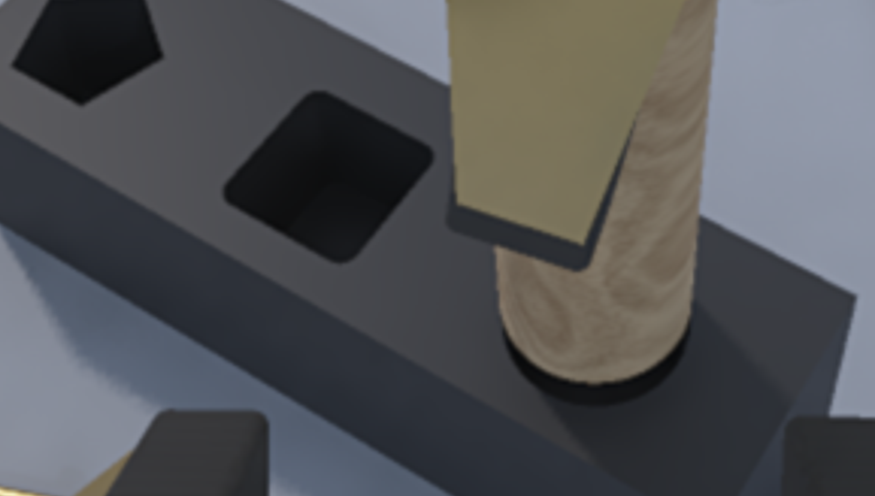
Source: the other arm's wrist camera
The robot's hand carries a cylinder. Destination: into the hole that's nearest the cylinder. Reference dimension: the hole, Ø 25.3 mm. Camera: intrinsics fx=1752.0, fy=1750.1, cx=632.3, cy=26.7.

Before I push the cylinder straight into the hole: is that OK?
Yes. It's lined up and straight, so guide it straight in.
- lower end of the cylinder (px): (595, 295)
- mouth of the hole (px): (596, 320)
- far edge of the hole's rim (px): (596, 239)
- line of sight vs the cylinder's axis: 30°
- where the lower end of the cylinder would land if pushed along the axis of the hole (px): (595, 320)
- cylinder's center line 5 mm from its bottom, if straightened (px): (595, 275)
